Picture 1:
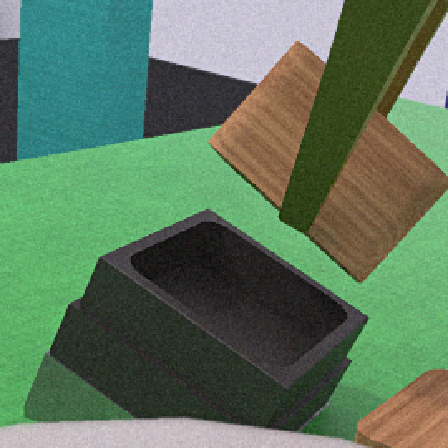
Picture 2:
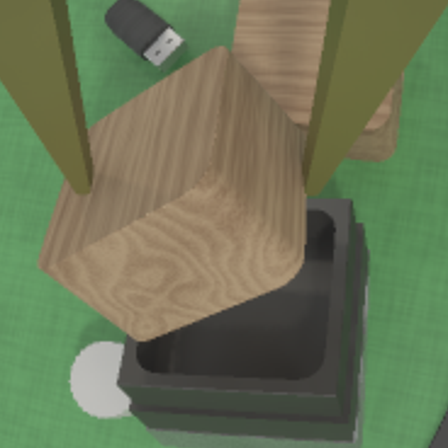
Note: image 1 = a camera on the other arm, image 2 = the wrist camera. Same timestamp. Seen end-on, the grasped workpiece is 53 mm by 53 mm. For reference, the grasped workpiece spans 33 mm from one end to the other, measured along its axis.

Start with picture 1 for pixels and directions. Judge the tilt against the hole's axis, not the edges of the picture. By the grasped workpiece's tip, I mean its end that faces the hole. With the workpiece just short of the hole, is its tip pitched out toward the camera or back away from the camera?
Out toward the camera

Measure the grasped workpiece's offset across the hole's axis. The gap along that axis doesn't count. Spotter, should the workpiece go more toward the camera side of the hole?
No

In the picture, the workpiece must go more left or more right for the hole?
More left

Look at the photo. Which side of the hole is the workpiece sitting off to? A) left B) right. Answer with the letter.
B

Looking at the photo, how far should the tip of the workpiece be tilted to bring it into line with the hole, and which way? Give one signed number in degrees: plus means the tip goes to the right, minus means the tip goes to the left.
14.6°

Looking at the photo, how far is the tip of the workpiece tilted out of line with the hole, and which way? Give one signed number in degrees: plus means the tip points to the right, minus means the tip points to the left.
-14.6°

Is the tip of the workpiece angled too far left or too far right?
Too far left
